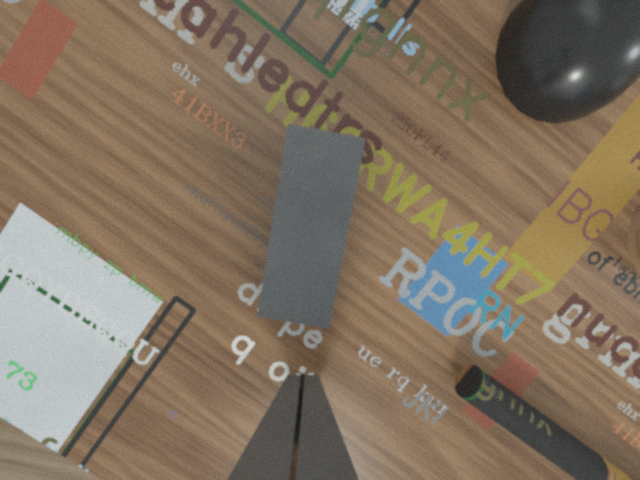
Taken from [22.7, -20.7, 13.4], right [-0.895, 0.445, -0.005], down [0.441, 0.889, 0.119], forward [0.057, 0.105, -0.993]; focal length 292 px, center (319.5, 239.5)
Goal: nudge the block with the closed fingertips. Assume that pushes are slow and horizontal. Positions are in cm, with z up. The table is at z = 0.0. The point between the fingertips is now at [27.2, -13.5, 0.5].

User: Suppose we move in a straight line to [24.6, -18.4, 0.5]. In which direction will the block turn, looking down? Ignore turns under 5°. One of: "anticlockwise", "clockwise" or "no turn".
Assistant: no turn

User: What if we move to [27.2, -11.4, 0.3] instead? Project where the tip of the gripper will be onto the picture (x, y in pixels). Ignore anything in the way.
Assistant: [322, 418]
